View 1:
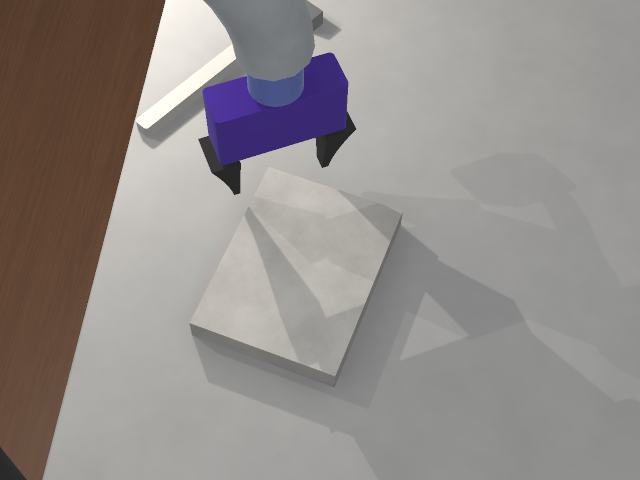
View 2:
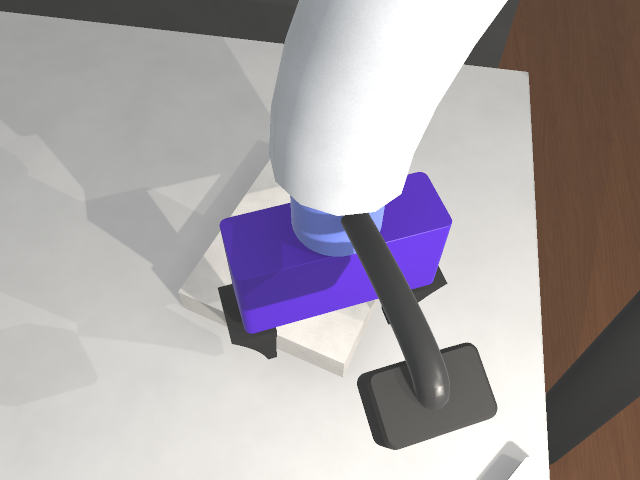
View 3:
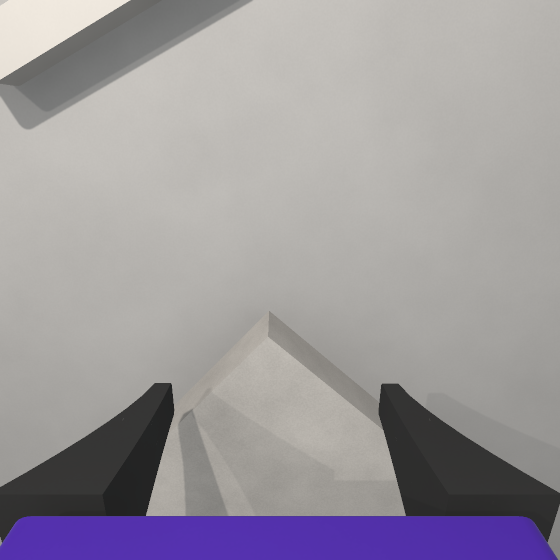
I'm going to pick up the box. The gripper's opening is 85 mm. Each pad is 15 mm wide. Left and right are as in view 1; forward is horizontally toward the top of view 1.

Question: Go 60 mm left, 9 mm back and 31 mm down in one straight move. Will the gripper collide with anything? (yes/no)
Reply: yes
